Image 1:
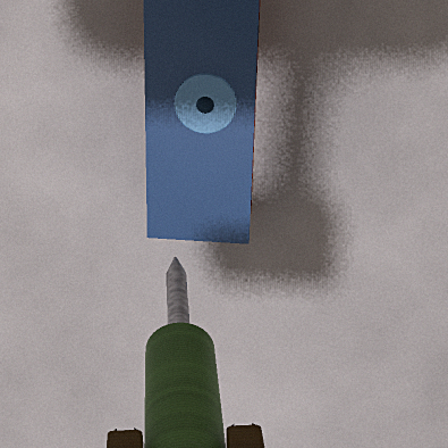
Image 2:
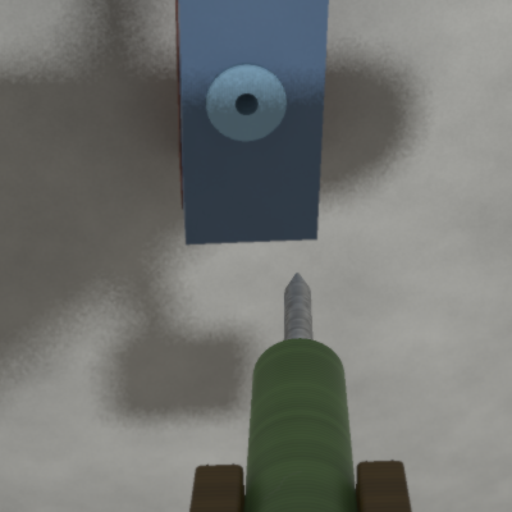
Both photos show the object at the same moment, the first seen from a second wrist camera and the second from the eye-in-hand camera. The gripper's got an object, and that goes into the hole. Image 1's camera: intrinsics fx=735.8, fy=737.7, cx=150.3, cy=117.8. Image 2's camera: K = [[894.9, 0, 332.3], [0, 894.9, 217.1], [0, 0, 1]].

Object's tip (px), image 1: [175, 257]
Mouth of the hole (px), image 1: [205, 105]
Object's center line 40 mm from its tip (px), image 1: [183, 410]
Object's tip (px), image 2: [297, 274]
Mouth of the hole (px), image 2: [246, 104]
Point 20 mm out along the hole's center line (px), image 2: [255, 135]
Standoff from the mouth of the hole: 82.4 mm
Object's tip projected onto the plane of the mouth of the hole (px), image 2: [247, 96]
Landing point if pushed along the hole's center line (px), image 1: [204, 111]
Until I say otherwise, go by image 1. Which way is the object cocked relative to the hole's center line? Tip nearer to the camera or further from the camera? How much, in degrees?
0°
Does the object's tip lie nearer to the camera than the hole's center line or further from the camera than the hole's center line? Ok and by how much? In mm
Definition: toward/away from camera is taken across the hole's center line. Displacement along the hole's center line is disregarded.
Further, 2.0 mm
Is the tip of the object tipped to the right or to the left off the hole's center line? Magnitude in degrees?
Left, 8°
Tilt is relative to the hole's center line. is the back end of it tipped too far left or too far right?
right
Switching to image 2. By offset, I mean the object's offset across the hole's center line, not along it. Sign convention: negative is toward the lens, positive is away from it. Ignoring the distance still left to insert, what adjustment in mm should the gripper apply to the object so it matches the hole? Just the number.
1.9
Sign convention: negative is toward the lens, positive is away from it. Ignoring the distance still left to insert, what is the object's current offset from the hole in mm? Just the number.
-1.9
